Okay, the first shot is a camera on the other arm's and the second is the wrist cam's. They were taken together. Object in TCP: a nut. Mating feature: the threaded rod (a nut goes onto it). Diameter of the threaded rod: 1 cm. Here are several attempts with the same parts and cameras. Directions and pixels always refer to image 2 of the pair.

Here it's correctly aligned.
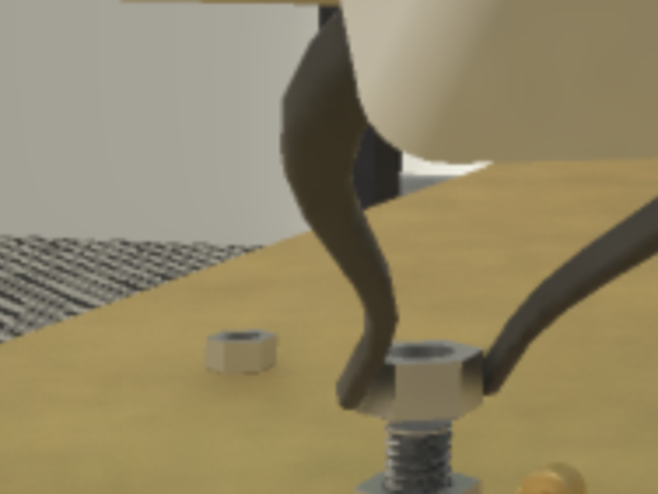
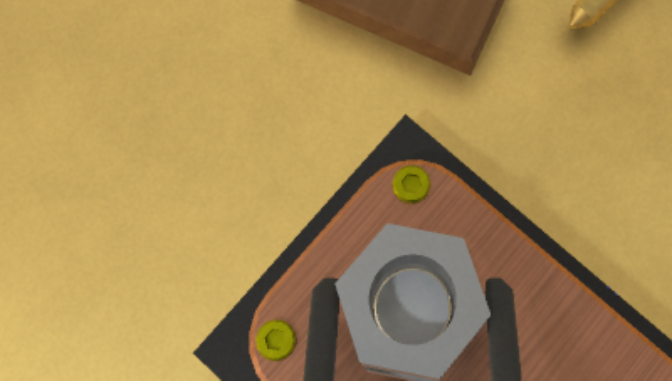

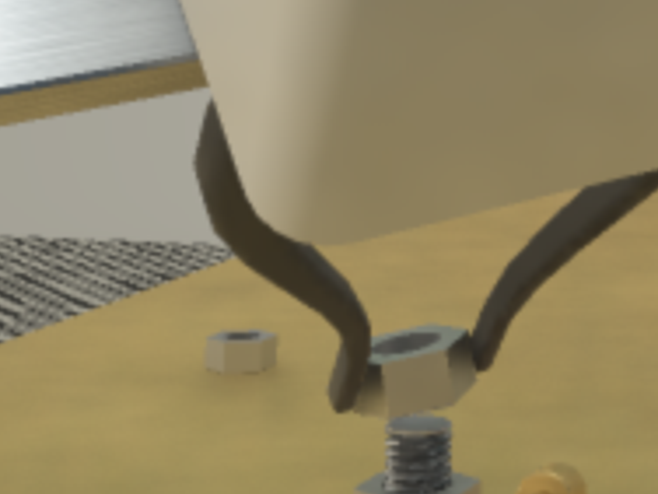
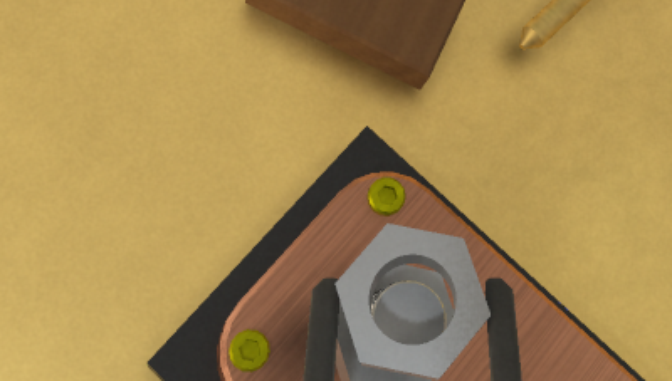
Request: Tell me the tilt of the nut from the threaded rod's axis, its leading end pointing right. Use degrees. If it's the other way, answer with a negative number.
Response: 11
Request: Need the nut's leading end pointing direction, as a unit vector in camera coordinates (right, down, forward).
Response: [0.00, 0.36, 0.93]

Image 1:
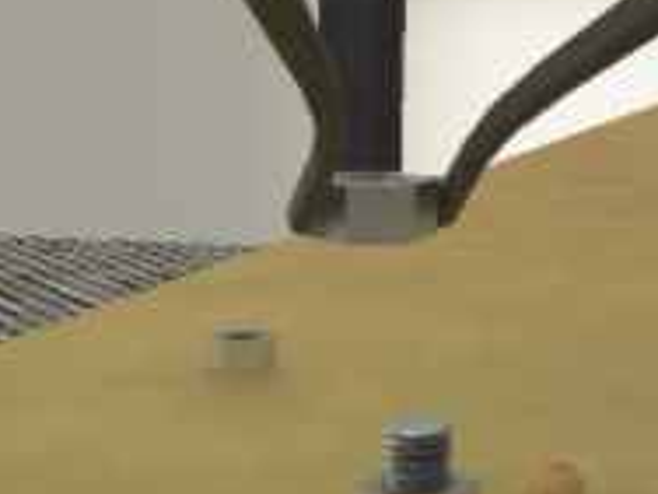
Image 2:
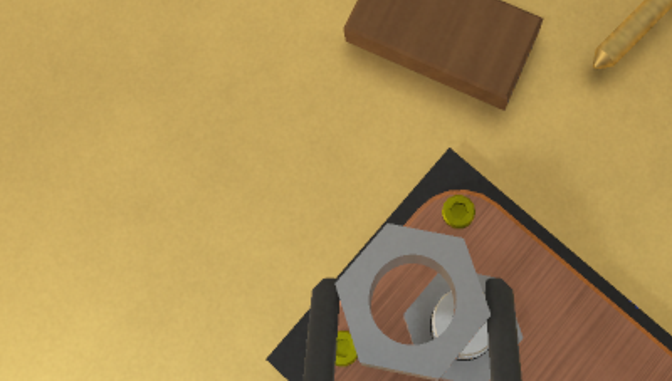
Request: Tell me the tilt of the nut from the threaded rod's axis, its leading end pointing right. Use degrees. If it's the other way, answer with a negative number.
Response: 0
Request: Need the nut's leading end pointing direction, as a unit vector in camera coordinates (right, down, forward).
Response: [0.00, 0.36, 0.93]

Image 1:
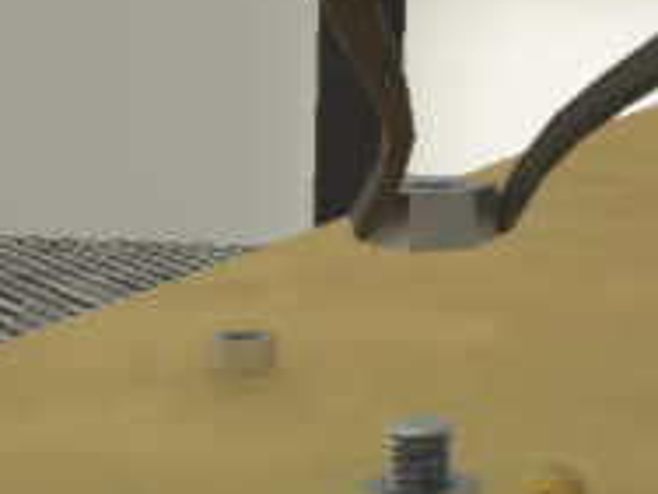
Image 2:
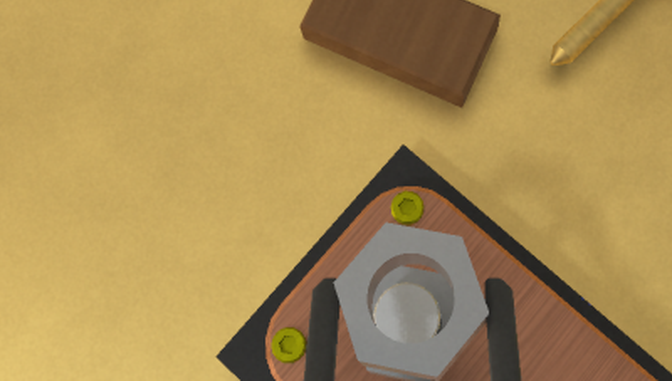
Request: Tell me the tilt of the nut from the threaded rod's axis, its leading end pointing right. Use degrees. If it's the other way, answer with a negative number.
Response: 2
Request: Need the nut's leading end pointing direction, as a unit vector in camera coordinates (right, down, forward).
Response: [0.04, 0.39, 0.92]

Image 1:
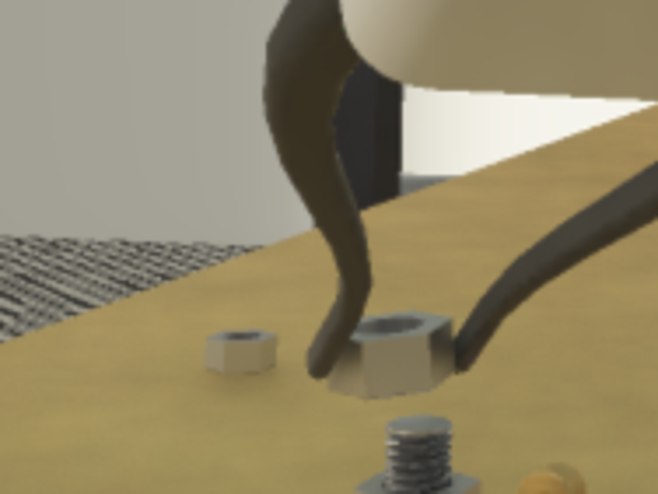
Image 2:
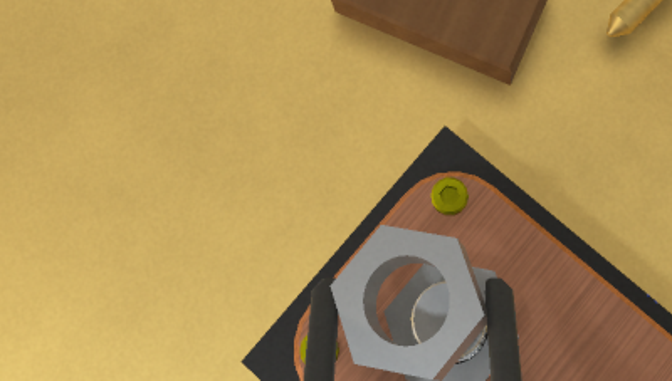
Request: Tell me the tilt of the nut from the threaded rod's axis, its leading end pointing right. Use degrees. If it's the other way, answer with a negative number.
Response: 5
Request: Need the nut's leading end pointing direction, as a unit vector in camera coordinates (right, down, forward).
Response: [0.15, 0.34, 0.93]
